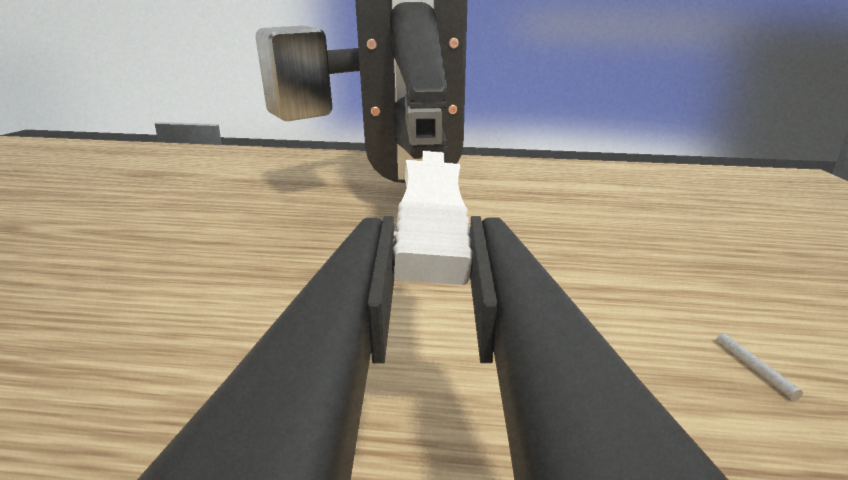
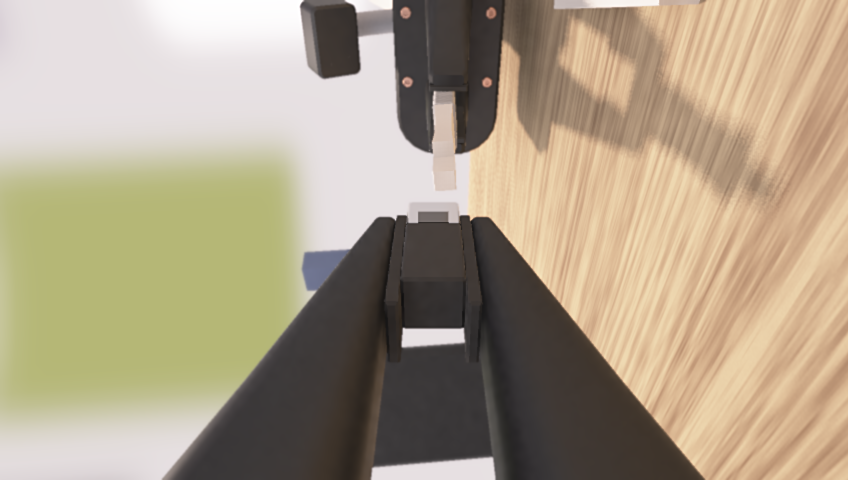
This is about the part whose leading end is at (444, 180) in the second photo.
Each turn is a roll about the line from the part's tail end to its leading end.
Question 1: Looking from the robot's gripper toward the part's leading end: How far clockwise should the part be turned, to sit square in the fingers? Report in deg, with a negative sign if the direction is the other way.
-5
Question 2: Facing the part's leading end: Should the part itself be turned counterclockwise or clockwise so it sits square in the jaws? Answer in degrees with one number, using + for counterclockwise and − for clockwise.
-5
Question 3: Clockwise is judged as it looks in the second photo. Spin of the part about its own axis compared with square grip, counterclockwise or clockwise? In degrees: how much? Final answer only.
5° counterclockwise
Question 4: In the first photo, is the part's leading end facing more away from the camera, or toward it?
Away
